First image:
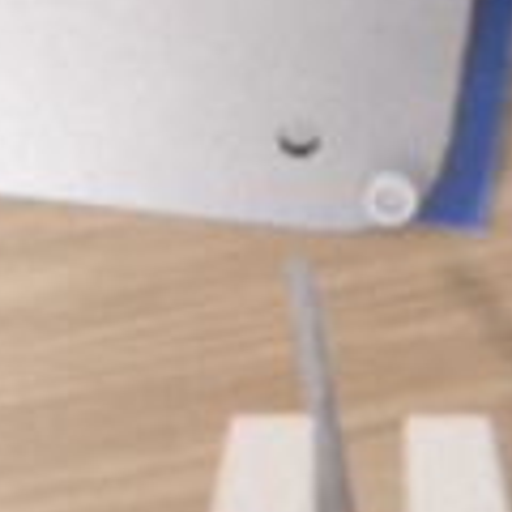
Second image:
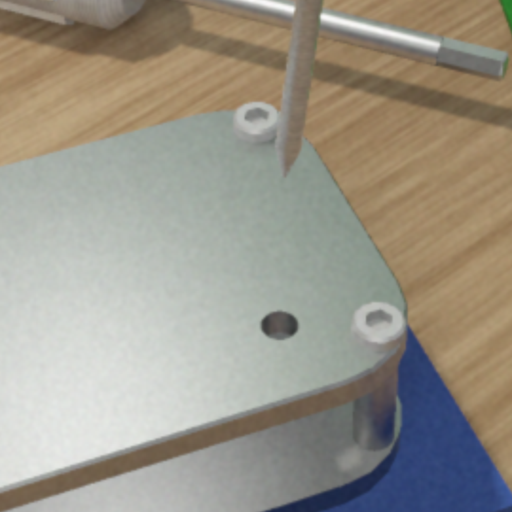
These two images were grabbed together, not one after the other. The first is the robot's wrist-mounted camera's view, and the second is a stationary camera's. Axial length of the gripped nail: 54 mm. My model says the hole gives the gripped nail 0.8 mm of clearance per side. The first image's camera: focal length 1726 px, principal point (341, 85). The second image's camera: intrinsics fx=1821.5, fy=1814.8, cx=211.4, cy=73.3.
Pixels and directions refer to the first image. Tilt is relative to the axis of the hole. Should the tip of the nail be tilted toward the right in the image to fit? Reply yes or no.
yes

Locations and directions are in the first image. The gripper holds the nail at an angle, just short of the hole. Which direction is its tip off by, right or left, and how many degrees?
Left, 6 degrees

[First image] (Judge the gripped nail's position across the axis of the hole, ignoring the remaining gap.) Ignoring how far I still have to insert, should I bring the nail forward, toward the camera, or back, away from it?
I should bring it forward.

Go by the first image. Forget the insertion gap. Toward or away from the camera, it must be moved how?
Toward the camera
